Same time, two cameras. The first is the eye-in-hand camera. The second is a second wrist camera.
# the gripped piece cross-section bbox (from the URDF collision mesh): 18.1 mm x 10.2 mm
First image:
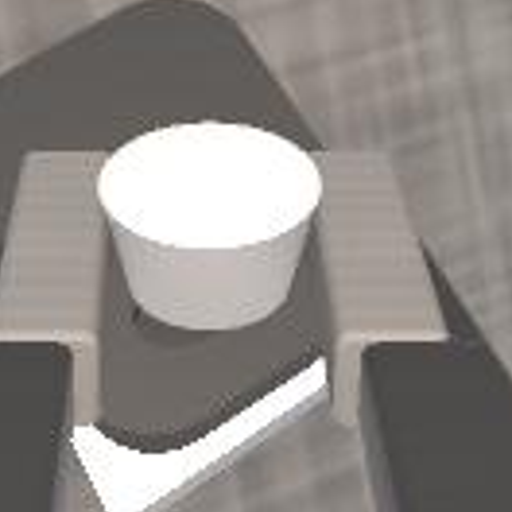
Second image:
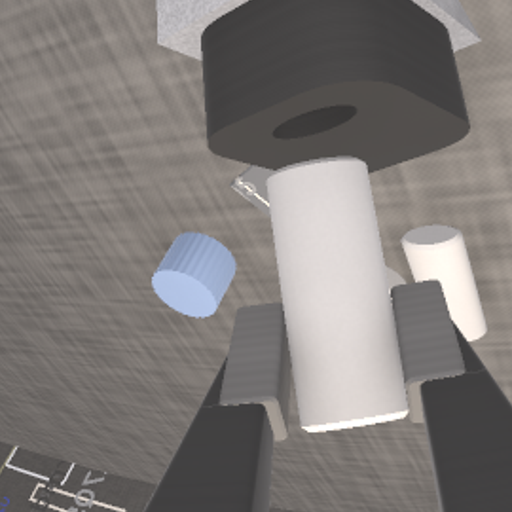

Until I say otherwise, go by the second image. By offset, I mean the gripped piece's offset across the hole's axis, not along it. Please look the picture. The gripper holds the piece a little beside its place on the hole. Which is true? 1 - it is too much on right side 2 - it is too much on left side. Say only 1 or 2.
2

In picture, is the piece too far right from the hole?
No

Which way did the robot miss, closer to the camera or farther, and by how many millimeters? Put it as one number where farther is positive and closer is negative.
-1.3 mm

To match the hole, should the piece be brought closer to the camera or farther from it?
Farther

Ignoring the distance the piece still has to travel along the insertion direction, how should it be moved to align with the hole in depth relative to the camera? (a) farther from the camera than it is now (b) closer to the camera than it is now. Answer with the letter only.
a

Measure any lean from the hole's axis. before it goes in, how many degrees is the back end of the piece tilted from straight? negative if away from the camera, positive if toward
+2°

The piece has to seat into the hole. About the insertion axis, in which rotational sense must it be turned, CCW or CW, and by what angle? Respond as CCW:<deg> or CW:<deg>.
CCW:31
